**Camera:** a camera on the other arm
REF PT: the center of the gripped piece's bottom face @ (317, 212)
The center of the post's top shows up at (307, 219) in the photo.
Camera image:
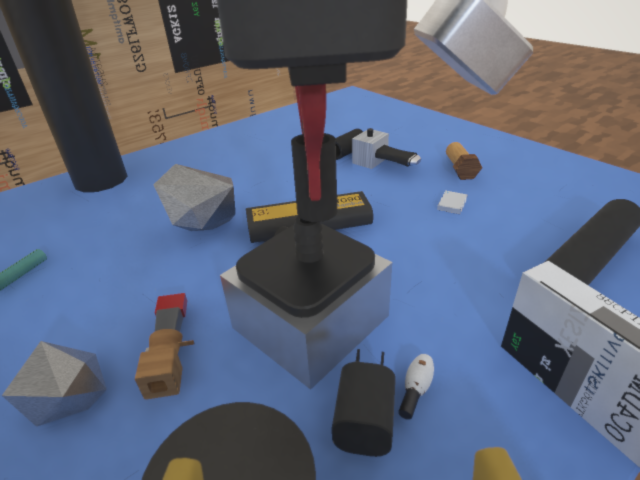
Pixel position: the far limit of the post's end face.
(306, 213)
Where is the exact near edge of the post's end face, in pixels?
(307, 225)
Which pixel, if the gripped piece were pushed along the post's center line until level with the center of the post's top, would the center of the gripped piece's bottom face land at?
(317, 218)
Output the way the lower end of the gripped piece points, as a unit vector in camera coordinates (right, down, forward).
[0.05, 0.85, 0.53]
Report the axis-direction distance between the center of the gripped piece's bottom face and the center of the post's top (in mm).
3.9 mm
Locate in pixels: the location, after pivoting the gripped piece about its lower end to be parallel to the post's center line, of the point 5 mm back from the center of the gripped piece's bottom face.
(316, 204)
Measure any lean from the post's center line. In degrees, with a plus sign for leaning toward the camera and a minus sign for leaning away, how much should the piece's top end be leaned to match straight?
+4°
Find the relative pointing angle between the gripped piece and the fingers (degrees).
0°
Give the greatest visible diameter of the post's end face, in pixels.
23 px
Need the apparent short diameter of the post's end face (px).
13 px
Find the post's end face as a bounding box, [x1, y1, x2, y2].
[295, 213, 318, 225]
